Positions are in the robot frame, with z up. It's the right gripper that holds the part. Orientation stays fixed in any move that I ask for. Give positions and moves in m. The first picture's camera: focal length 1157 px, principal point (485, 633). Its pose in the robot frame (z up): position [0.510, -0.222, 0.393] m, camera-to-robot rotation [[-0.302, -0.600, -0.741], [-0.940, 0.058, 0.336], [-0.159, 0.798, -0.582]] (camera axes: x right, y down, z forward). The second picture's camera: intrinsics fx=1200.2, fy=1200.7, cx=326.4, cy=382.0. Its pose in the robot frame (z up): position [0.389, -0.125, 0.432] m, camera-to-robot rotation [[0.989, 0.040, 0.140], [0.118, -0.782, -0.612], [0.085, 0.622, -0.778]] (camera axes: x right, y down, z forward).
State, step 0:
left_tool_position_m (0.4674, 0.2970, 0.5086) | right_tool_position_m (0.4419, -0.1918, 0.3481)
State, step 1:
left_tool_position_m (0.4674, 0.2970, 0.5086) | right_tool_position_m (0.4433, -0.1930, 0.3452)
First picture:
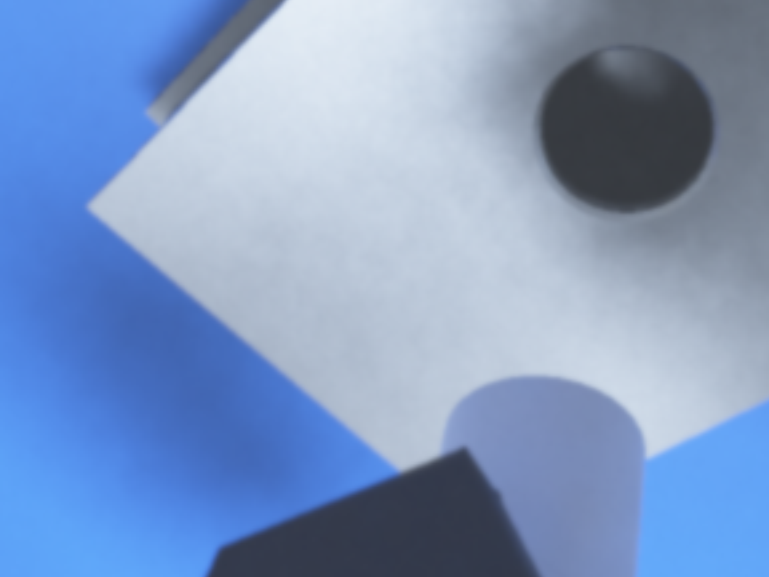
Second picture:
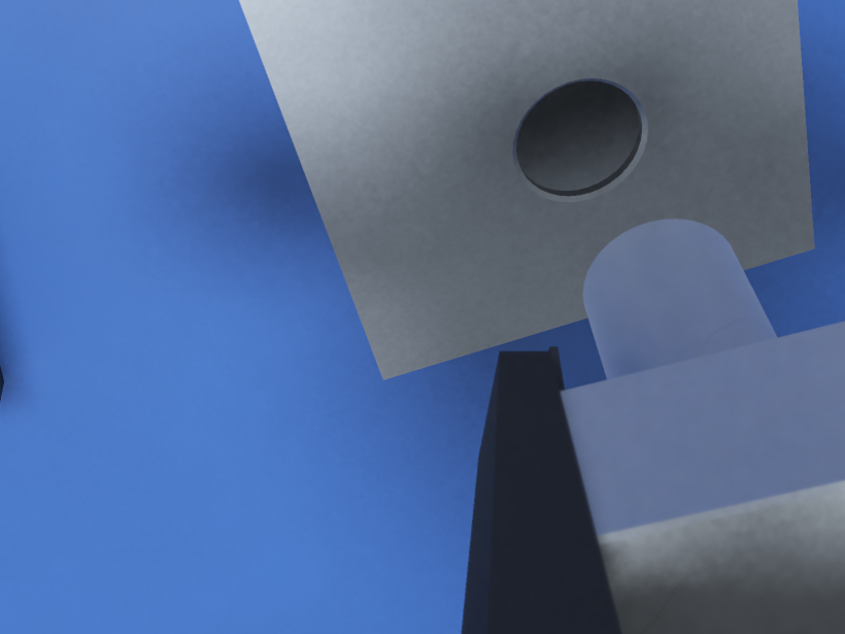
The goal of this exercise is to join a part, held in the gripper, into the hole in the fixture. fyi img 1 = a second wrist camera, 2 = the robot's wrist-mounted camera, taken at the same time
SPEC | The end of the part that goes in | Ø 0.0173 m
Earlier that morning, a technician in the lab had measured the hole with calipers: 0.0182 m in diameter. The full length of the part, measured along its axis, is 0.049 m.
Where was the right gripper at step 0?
(0.4419, -0.1918, 0.3481)

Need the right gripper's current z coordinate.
0.3452 m

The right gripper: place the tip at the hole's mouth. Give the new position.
(0.4459, -0.1968, 0.3029)
